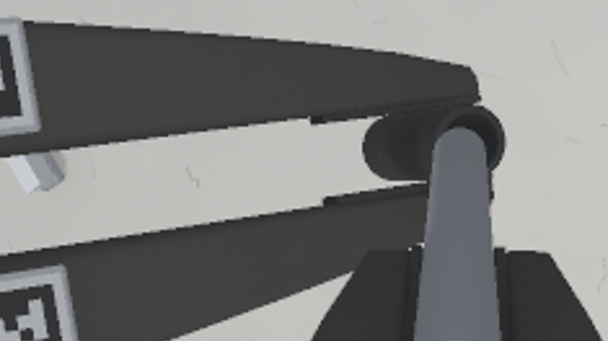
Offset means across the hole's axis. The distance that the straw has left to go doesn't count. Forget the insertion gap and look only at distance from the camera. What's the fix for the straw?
Move it away from the camera.
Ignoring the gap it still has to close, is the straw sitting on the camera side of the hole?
Yes
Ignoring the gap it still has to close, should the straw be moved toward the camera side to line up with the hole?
No
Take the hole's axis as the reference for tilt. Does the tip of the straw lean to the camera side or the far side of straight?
It leans to the far side, by 22°.
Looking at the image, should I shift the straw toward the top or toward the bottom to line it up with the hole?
Shift it toward the top of the image.
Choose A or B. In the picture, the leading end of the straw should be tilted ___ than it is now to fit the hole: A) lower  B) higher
A
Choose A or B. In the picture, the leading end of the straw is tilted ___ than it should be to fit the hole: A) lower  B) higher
B
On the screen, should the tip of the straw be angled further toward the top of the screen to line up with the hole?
No
